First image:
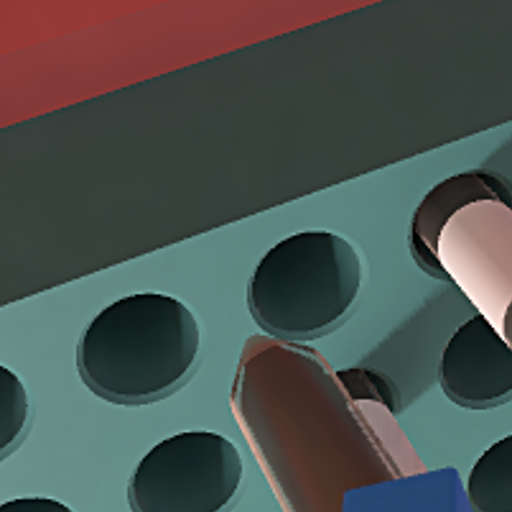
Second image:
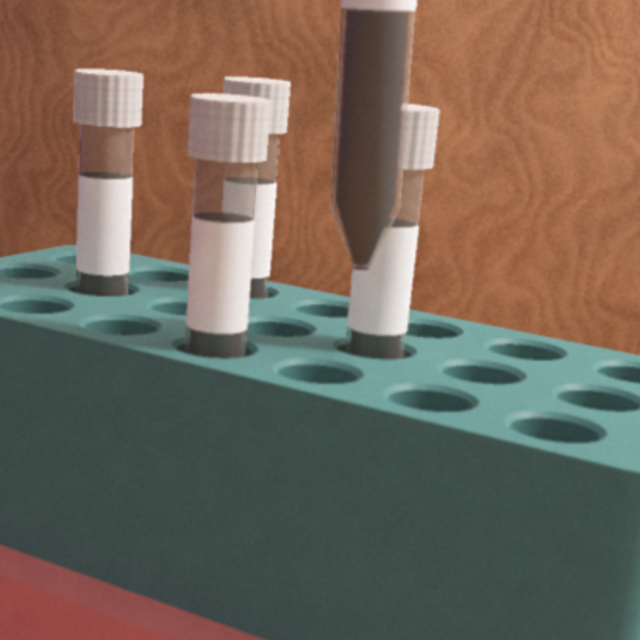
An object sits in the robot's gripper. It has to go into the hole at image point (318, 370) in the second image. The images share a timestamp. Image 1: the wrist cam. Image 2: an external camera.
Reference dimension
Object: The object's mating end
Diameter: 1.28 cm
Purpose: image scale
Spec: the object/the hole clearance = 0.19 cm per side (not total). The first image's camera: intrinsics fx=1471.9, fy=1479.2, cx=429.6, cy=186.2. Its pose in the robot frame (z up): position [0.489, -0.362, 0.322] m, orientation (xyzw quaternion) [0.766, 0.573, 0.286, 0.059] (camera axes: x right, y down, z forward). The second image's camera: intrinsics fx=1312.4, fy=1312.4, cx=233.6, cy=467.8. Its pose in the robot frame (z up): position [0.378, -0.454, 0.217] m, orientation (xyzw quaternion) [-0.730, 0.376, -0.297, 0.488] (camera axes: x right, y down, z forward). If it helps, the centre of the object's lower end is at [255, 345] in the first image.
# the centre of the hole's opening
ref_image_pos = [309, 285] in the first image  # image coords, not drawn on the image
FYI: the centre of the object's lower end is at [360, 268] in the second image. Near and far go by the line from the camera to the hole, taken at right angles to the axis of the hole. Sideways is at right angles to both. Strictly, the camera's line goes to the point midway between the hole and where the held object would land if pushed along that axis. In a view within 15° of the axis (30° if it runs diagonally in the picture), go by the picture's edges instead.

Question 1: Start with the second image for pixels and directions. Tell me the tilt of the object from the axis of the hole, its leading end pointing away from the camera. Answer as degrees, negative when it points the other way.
+2
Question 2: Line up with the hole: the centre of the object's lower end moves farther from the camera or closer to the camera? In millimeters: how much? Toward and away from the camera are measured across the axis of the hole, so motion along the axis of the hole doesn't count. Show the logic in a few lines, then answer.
The second image: leading end at [360, 268], hole at [318, 370]
The first image: leading end at [255, 345], hole at [309, 285]
Let g be the gap along the axis, d the offset away from the second image's camera, and s the offset to the right in the second image
s ≈ 6.4 mm
In the second image it looks 19.7 mm out along the axis: 0.96 g + 0.27 d = 19.7
In the first image it looks 2.7 mm out along the axis: 0.56 g + 0.81 d + 0.19 s = 2.7
Solving: g = 24.8 mm, d = -15.3 mm
Final answer: 15.3 mm farther
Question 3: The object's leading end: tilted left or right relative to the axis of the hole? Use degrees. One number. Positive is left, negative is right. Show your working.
Leading end at [360, 268]
30 mm back along its center line: [371, 102]
If it were straight, that would be at [377, 102]
The difference has a component of 5.8 px left
At about 5.63 px/mm, that's 5.8 / 5.63 = 1.0 mm
Its rear end leans asin(1.0 / 30) = 2° that way, so its leading end points right
Final answer: -2
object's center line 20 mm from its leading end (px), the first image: [304, 428]
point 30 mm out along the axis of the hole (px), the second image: [331, 223]
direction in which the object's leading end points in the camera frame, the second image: [-0.03, 0.93, 0.37]
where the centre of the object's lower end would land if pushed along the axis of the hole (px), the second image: [348, 395]
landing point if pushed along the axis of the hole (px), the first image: [207, 255]
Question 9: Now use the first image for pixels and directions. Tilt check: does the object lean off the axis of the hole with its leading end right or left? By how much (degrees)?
1 deg left
